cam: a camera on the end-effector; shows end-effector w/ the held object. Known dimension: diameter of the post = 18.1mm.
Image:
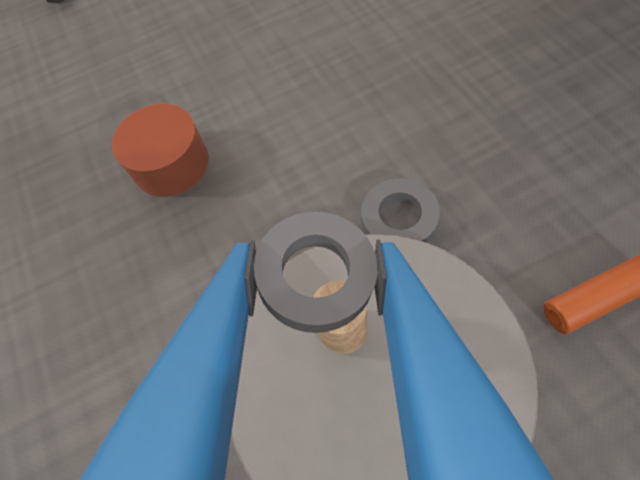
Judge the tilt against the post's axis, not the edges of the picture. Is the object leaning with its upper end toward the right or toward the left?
Its upper end is leaning toward the right.
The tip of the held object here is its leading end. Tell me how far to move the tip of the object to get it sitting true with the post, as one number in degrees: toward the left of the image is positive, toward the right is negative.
-7°
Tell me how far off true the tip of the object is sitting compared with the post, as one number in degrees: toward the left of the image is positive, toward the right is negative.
7°
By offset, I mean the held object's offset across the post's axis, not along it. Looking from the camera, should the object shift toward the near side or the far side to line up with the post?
Near side
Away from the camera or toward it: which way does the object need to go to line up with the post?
toward
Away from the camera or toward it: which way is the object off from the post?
away
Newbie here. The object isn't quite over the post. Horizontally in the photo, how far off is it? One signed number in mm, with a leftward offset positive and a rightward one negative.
+5 mm
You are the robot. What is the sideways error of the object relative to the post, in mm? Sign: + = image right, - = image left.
-5 mm
